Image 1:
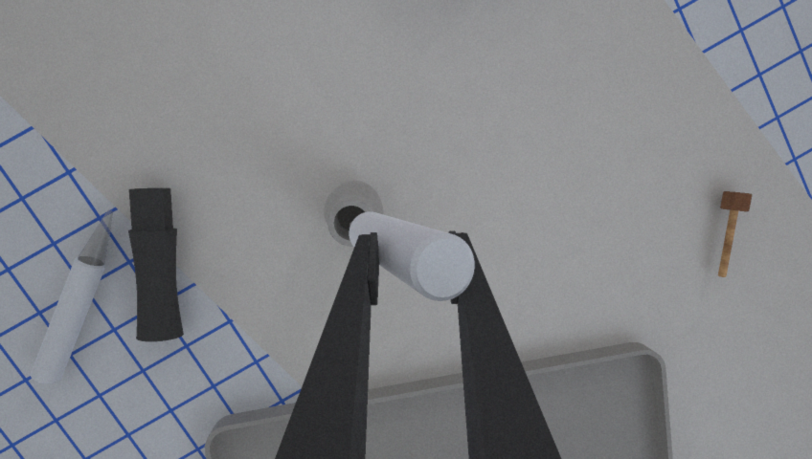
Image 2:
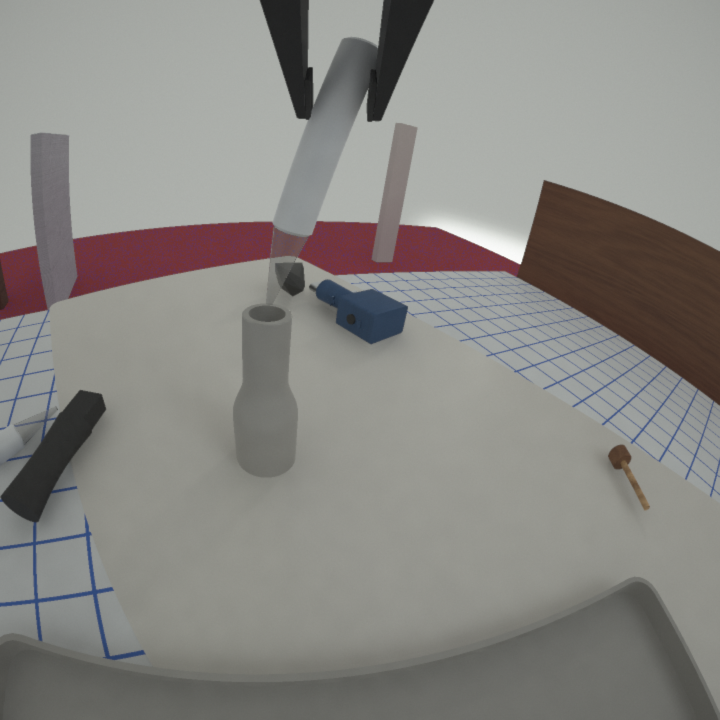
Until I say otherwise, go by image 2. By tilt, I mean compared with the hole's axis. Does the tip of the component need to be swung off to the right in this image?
Yes.

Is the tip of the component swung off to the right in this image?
No.

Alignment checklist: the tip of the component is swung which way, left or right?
left
